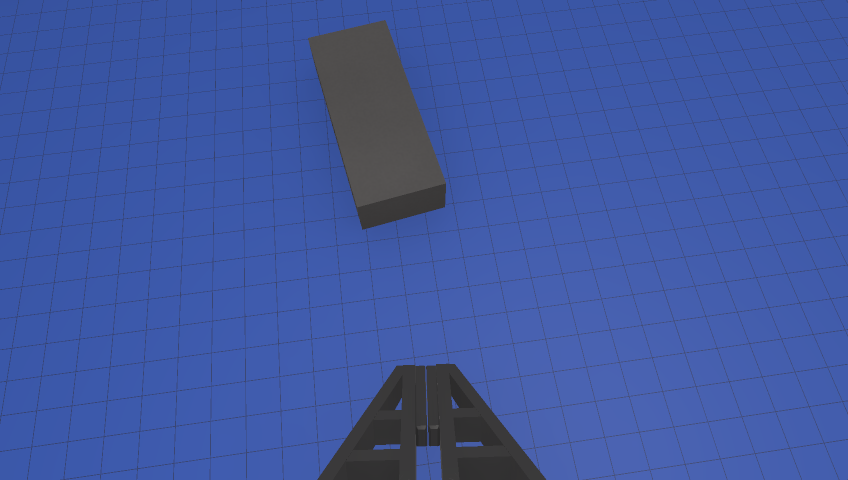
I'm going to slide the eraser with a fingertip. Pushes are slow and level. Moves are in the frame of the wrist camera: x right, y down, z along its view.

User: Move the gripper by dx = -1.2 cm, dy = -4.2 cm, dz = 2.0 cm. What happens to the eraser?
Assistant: It slides along with almost no turn.

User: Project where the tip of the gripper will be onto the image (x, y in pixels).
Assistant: (381, 196)
